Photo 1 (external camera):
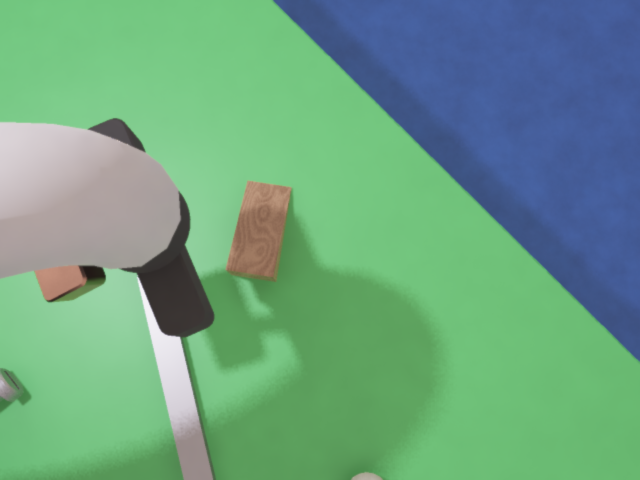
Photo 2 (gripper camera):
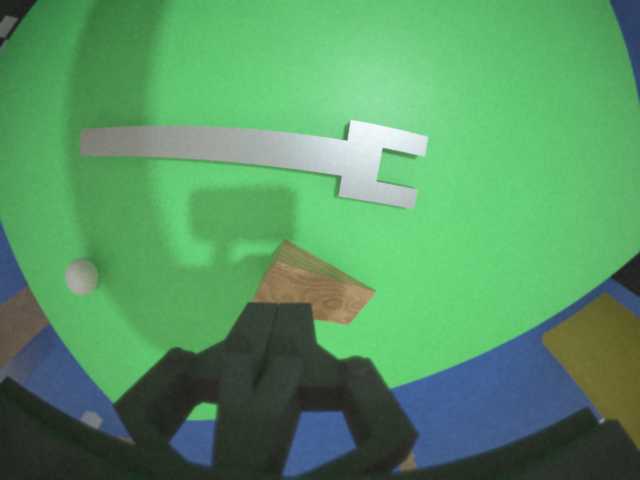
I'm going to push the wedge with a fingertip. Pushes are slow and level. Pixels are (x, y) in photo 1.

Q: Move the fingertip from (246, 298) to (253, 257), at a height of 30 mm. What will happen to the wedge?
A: It slides along with almost no turn.
